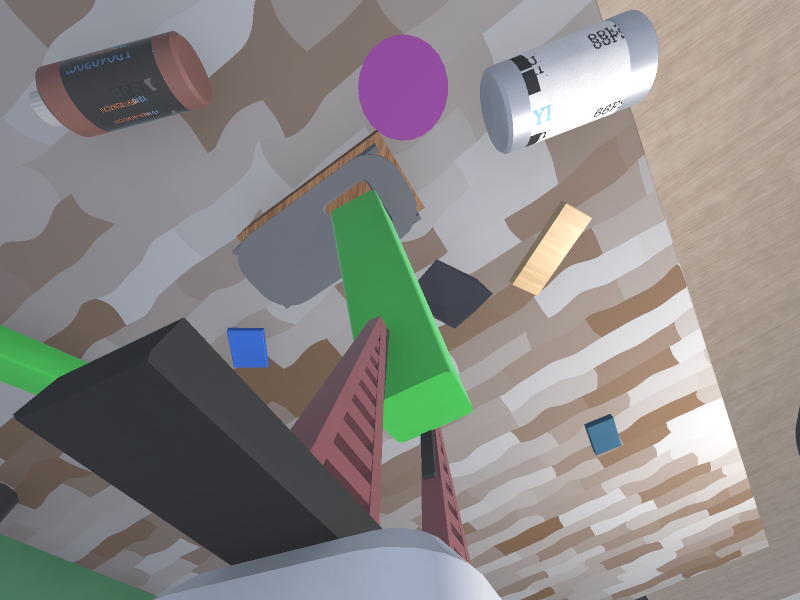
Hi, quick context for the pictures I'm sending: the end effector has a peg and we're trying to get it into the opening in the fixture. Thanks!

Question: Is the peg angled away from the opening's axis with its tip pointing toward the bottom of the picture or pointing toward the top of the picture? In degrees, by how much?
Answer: 14° up
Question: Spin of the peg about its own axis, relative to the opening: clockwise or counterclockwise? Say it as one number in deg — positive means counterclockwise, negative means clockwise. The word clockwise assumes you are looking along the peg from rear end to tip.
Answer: -7
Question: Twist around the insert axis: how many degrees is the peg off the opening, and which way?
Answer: 7°, clockwise
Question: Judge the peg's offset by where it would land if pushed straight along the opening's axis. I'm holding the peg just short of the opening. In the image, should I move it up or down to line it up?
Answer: up
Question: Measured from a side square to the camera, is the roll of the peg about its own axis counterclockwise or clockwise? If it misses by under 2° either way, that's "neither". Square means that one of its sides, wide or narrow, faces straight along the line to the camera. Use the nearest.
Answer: Counterclockwise
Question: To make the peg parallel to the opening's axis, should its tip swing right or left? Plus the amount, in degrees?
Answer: 8° right
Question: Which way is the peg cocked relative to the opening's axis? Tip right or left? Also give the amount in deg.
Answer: 8° left
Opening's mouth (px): (358,215)
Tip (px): (363,220)
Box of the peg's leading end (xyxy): [328, 188, 395, 250]
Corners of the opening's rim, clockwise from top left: (322,208), (364,178), (392,221), (353,248)
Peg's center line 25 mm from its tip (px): (370,244)
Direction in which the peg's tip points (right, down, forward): [-0.22, -0.65, 0.72]
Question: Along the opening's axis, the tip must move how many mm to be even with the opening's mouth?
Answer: Can't tell exactly from nearly end-on: roughly 0 to 18 mm. A look from the side would settle it.
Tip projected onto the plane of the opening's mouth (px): (363,218)
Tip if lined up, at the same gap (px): (358,217)
